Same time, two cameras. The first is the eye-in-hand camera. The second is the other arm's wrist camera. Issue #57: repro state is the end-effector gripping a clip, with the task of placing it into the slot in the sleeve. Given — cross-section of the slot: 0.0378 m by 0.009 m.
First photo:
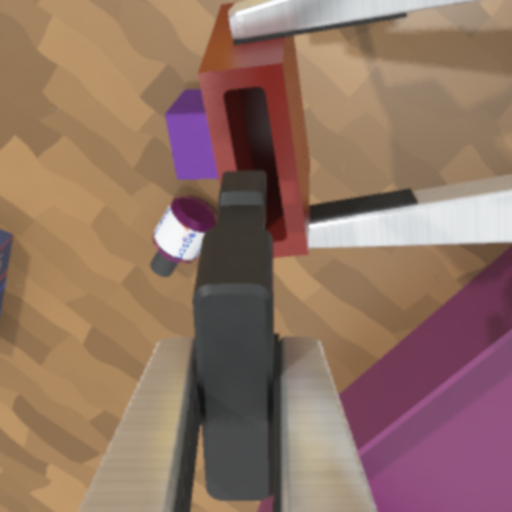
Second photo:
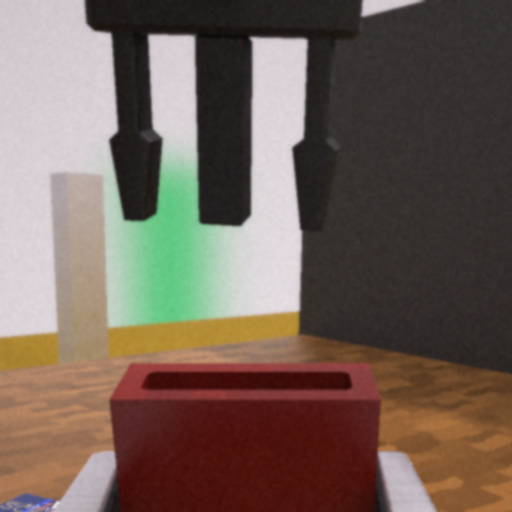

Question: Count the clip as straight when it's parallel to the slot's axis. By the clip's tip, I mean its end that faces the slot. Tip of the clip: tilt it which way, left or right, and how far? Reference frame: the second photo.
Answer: 2° to the right
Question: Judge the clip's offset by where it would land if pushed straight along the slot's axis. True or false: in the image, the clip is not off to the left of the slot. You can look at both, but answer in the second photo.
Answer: False
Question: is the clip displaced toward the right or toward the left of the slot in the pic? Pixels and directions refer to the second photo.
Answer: toward the left
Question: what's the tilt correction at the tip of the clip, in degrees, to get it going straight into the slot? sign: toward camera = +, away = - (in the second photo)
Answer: +3°
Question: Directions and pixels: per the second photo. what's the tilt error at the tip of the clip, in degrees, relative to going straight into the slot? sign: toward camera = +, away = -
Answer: -3°
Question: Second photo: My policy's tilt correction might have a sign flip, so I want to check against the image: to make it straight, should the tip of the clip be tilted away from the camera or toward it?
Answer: The tip should be tilted toward the camera.
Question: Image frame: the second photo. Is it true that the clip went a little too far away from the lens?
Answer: Yes
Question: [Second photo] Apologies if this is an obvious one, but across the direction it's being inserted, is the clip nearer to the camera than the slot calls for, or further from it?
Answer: further
